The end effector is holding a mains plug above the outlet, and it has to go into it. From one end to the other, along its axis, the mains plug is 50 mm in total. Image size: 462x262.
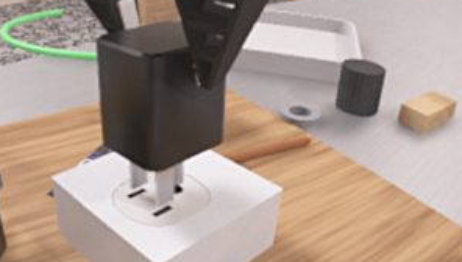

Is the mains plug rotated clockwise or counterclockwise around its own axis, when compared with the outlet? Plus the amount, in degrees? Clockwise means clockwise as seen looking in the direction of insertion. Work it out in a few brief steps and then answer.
Across its tip, its midline runs from x=144, y=198 to x=182, y=179
Matched to the outlet, that would run from x=144, y=198 to x=182, y=179
So it's rolled about 0°
Answer: 0°
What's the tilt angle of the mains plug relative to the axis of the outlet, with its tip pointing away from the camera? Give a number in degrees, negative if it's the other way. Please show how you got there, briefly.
Tip at x=163, y=188
50 mm back along its center line: x=161, y=36
If it were straight, that would be at x=165, y=38
The difference has a component of 1.5 px away from the camera
At about 1.02 px/mm, that's 1.5 / 1.02 = 1.5 mm
Its tail end leans asin(1.5 / 50) = 2° that way, so its tip points towards the camera
Answer: -2
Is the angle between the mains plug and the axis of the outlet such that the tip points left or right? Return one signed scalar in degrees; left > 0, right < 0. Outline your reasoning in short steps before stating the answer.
Tip at x=163, y=188
50 mm back along its center line: x=161, y=36
If it were straight, that would be at x=165, y=38
The difference has a component of 4.1 px left
At about 3.61 px/mm, that's 4.1 / 3.61 = 1.1 mm
Its tail end leans asin(1.1 / 50) = 1° that way, so its tip points right
Answer: -1
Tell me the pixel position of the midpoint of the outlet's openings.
x=161, y=195
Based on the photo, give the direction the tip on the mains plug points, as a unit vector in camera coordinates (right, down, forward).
[0.00, 0.89, 0.45]
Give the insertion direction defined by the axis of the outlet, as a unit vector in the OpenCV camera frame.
[-0.02, 0.88, 0.47]
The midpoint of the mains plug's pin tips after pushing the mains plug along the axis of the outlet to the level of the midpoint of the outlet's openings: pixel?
x=163, y=194
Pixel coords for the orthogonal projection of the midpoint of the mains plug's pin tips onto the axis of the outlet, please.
x=161, y=190
